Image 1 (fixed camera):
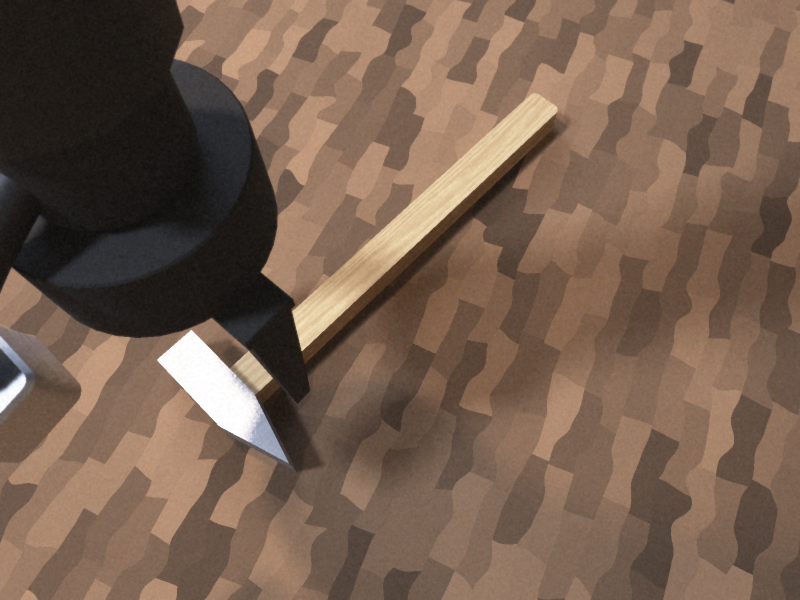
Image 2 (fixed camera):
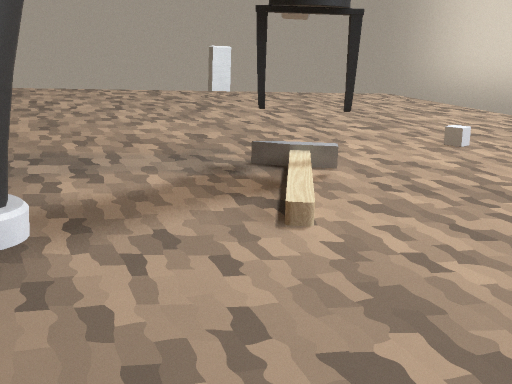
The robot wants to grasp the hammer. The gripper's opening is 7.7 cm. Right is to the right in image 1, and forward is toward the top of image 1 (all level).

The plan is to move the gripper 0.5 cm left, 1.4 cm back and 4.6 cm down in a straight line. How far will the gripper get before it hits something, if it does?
About 3.8 cm
